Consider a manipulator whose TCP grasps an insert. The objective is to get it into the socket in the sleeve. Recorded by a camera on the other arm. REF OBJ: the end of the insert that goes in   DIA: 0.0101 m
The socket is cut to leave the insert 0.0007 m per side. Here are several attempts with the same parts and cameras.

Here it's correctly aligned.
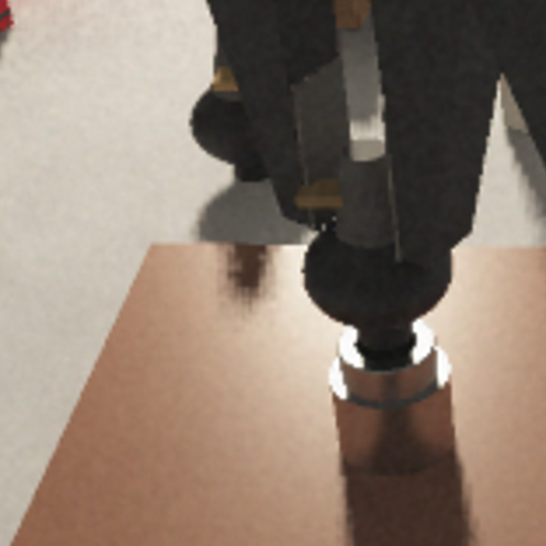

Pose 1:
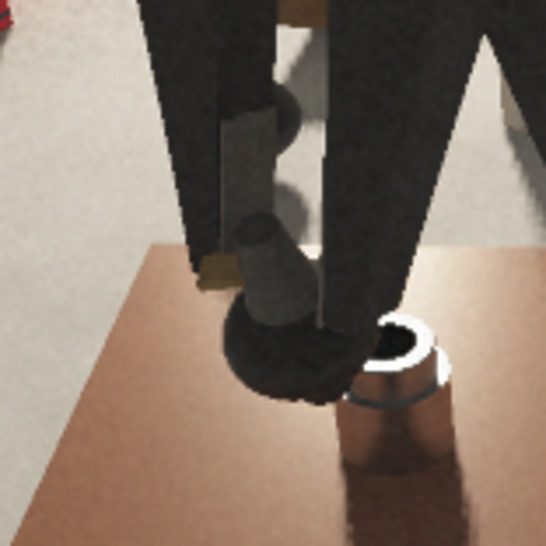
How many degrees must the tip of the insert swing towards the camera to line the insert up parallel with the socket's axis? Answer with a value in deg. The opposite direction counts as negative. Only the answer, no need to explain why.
11

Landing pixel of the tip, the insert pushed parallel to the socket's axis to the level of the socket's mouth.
(327, 399)

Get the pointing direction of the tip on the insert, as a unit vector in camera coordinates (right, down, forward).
[0.18, 0.66, 0.73]

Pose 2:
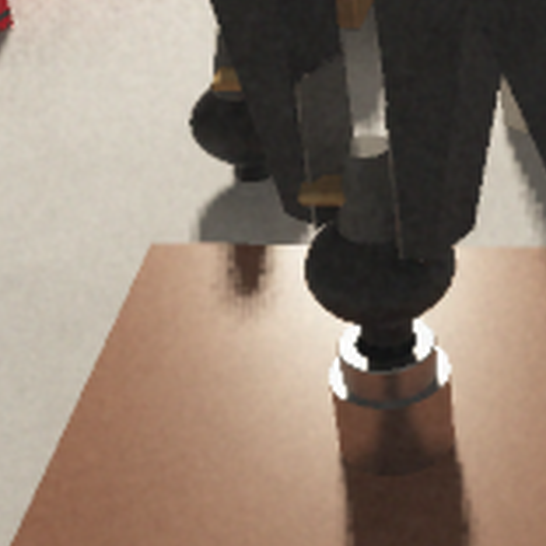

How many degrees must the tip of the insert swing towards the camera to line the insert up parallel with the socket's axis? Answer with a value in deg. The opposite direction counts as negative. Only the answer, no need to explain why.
0

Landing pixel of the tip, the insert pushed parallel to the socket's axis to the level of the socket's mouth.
(388, 341)

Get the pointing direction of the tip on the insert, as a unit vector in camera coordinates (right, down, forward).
[0.03, 0.81, 0.58]

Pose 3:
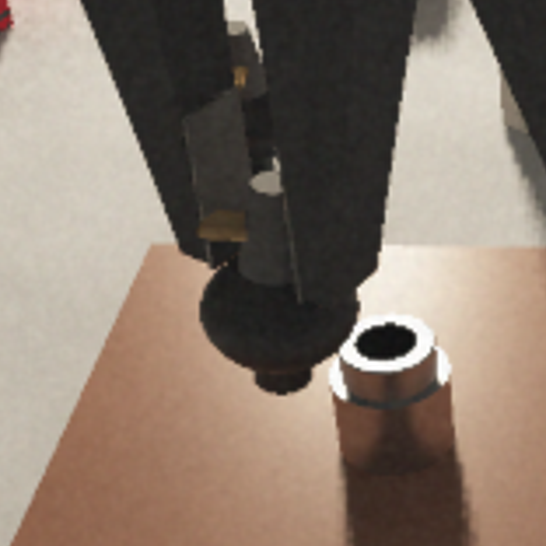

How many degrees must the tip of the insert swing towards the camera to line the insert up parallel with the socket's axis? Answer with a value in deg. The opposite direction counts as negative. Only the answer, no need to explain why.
-2

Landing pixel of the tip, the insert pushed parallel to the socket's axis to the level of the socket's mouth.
(286, 395)

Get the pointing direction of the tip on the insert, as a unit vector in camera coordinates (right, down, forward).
[-0.05, 0.84, 0.54]

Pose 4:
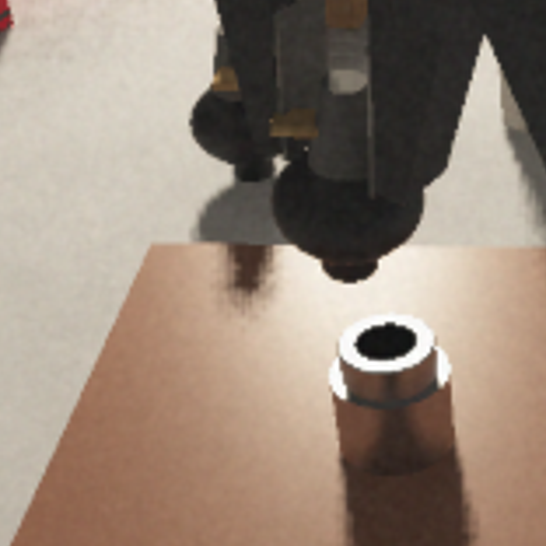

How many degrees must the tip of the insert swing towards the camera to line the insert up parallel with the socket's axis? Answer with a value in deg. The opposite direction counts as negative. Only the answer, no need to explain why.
4

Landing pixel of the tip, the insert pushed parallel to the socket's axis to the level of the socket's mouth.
(357, 324)

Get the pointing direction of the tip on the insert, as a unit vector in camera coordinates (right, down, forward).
[-0.05, 0.78, 0.63]

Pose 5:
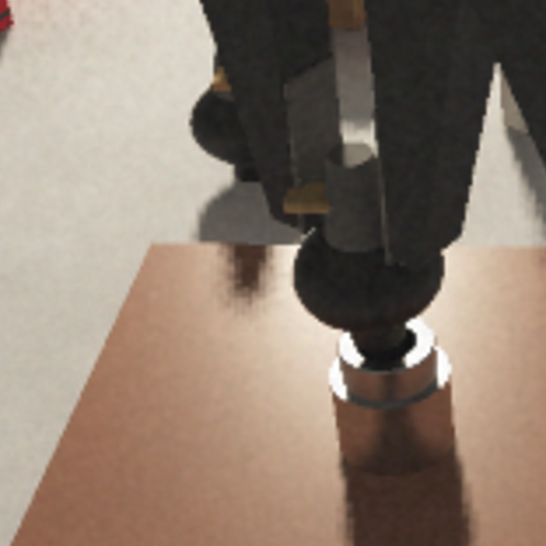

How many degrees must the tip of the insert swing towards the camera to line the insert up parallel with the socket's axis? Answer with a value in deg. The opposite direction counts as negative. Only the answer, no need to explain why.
2

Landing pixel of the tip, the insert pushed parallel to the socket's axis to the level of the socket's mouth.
(380, 347)

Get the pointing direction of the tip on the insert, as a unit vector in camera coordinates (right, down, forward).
[0.06, 0.79, 0.61]

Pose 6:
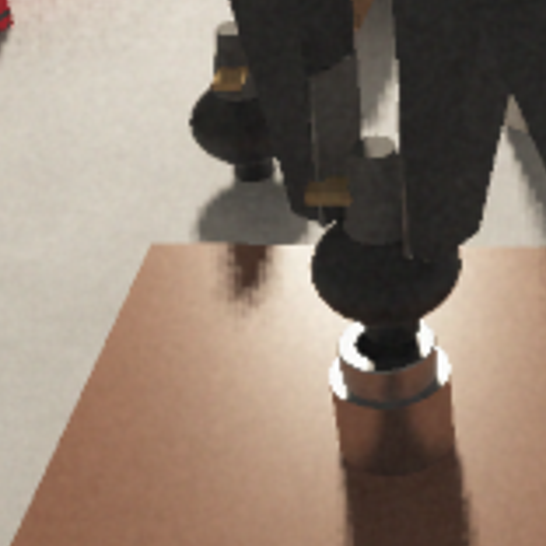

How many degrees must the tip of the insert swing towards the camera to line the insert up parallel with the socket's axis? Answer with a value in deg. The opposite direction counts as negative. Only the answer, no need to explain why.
0

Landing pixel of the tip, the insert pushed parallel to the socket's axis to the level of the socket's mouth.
(393, 334)

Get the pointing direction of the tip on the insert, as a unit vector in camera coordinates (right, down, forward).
[0.03, 0.81, 0.59]

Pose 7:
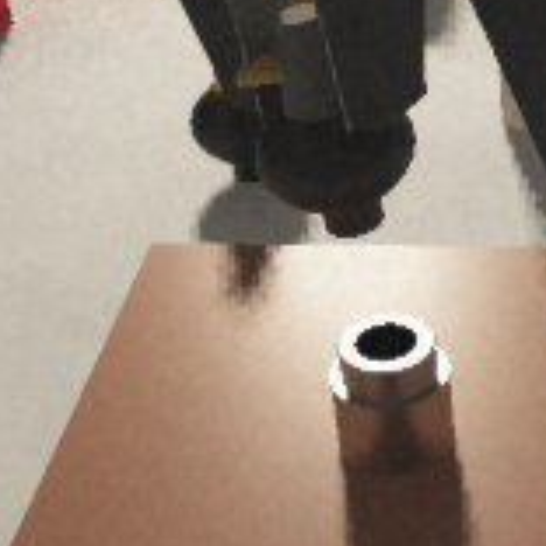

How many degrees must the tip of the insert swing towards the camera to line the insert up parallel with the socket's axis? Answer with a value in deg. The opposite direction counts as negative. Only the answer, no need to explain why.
-4

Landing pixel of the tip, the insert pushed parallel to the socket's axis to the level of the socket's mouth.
(371, 356)

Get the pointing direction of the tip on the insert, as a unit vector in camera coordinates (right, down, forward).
[0.16, 0.82, 0.54]
